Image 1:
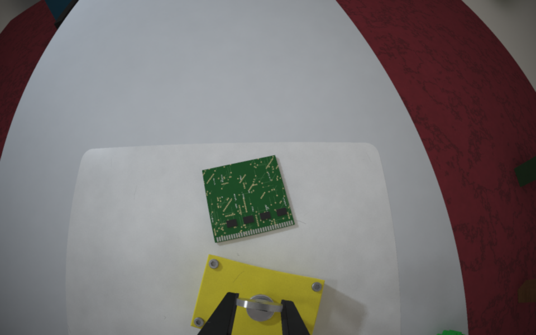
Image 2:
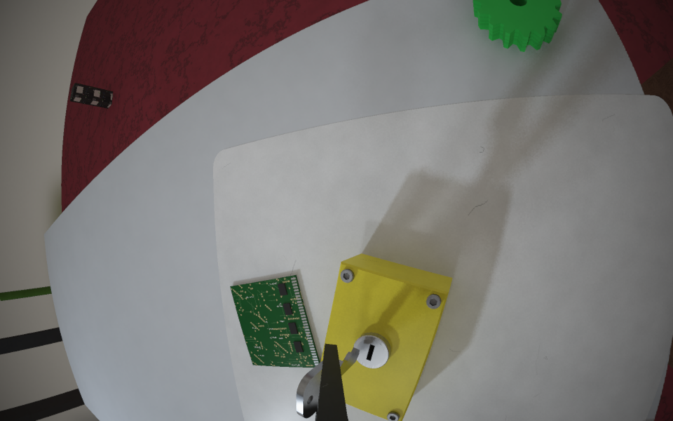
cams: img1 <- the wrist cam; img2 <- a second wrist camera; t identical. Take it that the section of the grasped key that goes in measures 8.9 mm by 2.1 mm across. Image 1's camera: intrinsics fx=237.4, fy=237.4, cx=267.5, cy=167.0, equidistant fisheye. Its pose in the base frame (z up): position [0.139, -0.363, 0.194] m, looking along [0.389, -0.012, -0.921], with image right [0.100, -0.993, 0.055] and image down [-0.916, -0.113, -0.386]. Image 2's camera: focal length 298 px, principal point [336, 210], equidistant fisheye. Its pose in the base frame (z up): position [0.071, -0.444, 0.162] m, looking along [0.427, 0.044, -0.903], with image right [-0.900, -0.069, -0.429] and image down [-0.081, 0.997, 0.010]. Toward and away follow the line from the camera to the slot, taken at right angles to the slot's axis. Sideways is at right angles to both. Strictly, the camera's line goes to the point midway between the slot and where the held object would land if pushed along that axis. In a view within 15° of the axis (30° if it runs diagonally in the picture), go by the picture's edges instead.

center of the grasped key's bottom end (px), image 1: [262, 301]
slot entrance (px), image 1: [260, 308]
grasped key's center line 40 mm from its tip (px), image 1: [259, 305]
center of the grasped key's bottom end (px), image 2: [357, 351]
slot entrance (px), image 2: [370, 352]
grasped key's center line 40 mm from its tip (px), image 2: [308, 396]
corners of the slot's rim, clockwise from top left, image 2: [370, 344], [375, 345], [370, 361], [366, 359]
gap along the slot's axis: 0.33 cm
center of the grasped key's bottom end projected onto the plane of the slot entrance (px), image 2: [359, 348]
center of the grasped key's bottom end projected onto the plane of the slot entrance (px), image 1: [262, 300]

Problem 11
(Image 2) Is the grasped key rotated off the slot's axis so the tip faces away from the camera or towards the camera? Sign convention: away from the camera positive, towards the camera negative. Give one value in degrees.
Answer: -7

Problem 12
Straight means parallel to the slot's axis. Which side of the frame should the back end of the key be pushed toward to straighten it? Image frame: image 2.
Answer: Right

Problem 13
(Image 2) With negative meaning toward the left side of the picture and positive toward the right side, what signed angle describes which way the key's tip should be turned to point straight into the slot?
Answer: -3°

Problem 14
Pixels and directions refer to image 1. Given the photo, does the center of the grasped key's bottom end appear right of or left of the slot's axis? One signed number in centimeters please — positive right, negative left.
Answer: 0.13

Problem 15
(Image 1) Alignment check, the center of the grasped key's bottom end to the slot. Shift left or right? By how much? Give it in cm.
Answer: left, 0.13 cm
